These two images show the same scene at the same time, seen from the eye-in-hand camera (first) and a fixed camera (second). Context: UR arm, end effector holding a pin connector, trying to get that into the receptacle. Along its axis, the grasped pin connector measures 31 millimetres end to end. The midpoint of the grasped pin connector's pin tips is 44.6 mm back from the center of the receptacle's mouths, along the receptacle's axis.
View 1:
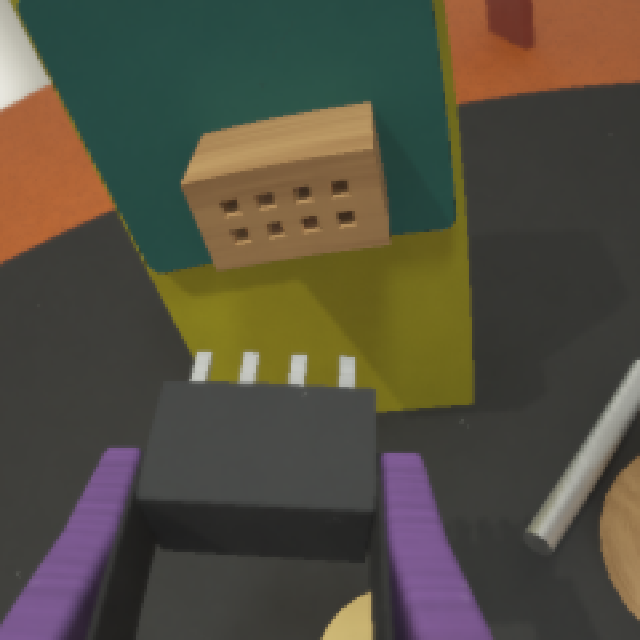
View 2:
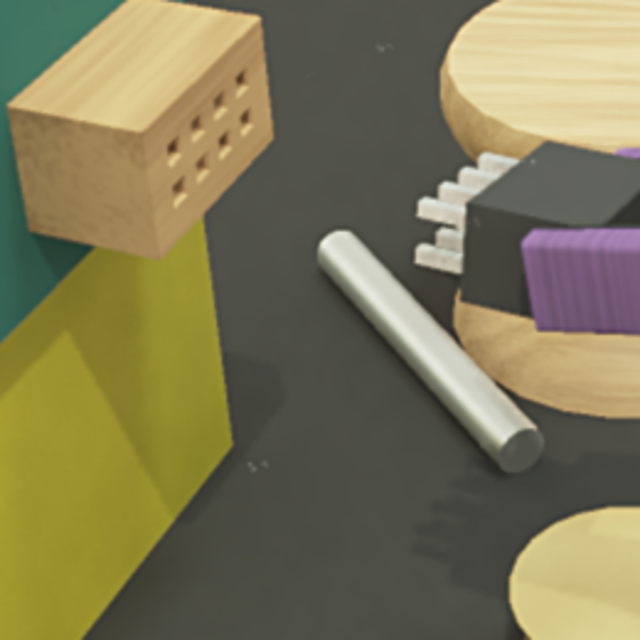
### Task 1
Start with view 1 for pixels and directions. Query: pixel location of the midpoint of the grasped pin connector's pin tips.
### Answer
(276, 373)
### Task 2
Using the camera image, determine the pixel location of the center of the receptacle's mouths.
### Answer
(288, 212)
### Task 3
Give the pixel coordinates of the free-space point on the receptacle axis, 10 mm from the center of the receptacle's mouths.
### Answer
(284, 237)
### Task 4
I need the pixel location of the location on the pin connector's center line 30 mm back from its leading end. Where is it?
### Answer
(257, 527)
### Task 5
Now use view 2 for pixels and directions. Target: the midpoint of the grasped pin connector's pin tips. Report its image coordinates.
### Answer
(451, 206)
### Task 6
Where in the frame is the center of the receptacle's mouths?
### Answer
(211, 135)
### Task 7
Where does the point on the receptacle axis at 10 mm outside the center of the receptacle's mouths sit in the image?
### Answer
(262, 145)
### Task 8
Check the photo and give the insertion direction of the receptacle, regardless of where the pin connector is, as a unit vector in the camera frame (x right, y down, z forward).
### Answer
[-0.89, -0.16, 0.42]
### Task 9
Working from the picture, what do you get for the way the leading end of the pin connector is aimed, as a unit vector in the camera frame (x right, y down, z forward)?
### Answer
[-0.88, -0.18, 0.43]
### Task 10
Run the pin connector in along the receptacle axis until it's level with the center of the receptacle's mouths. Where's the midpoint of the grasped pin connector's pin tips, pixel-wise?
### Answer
(214, 159)
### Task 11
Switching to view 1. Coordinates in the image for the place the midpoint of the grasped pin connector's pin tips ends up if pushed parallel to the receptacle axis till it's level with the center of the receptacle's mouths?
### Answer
(294, 230)
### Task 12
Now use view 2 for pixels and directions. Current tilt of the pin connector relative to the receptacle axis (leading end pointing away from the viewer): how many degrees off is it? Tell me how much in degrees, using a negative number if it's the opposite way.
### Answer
+1
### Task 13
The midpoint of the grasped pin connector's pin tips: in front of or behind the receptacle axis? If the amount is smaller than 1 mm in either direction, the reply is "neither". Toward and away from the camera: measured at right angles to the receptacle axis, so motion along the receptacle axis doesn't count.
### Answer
Behind
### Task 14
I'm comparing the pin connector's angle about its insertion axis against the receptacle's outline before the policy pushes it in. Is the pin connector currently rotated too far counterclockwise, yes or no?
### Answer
No.
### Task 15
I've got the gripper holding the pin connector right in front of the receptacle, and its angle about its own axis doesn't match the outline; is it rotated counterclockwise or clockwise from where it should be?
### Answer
It's rotated 13° clockwise from where it should be.
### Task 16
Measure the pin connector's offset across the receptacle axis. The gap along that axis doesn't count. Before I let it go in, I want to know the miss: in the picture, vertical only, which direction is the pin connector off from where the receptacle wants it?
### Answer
Down
